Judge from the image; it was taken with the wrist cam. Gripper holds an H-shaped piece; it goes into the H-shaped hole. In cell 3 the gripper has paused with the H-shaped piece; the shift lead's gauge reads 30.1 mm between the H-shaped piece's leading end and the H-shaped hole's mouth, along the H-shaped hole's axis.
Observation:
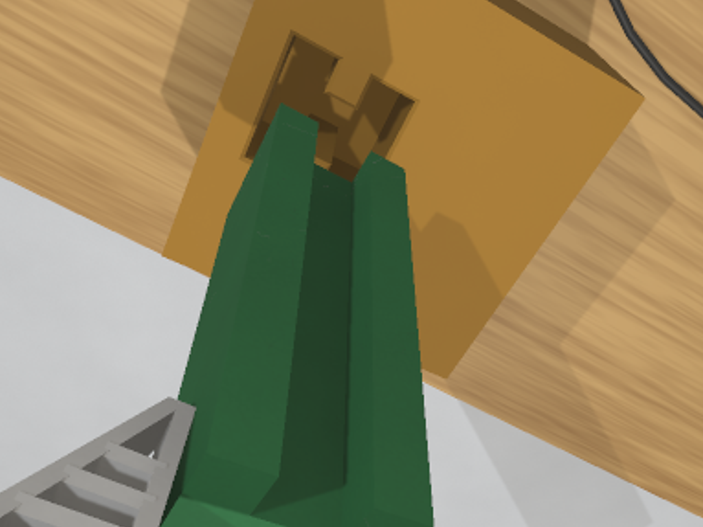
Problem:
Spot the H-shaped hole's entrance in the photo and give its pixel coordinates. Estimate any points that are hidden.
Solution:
(327, 130)
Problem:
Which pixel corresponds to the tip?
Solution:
(314, 192)
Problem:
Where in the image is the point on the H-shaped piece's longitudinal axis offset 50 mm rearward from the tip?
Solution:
(299, 334)
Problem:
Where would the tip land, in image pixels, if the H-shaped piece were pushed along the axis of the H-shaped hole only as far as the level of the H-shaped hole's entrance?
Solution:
(324, 148)
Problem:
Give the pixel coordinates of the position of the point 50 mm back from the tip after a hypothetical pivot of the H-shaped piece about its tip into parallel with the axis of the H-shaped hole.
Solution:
(289, 303)
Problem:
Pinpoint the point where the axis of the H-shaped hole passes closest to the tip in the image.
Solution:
(317, 172)
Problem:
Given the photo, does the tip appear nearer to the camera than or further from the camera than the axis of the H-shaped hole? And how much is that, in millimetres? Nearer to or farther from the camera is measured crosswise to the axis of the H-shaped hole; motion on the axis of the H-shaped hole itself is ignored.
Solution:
Further, 5 mm
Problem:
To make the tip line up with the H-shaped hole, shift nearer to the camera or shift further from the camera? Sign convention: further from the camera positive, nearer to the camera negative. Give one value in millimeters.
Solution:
-5
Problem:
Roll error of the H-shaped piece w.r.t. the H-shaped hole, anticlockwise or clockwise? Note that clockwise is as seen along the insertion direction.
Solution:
Clockwise
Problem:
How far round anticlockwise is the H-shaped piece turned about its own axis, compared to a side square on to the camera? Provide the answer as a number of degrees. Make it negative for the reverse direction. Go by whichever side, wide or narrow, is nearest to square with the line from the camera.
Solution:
-21
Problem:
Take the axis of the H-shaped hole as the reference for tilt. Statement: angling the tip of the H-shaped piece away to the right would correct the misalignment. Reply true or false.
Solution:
true
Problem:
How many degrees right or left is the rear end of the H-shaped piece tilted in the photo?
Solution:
3° right.
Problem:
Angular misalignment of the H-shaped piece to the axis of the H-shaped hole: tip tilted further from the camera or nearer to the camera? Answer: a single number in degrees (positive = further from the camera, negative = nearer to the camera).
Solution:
-7
